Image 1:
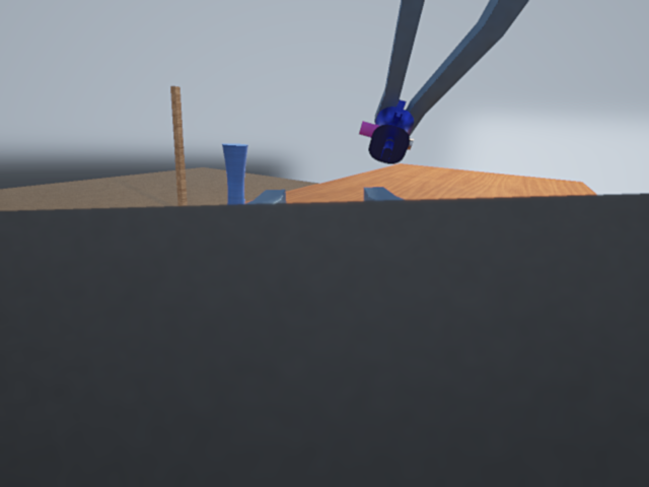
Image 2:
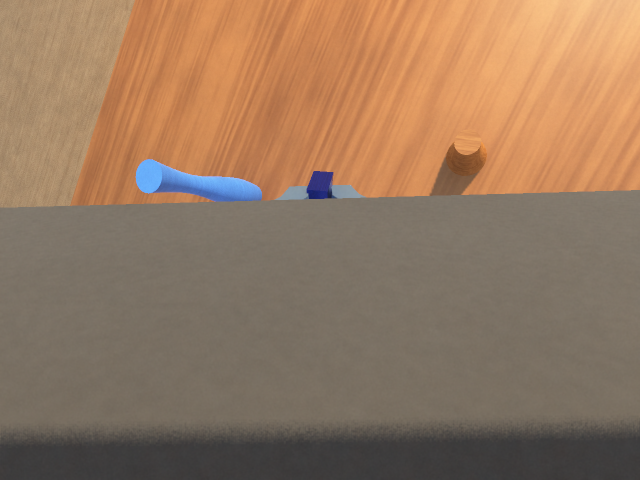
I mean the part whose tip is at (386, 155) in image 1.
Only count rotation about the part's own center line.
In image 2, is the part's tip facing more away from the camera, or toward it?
away
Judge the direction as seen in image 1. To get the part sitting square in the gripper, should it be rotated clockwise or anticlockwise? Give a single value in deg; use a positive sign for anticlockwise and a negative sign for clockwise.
-11
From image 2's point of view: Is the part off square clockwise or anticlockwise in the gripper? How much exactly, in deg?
clockwise, 11°
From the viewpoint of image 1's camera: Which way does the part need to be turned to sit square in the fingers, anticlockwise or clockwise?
clockwise
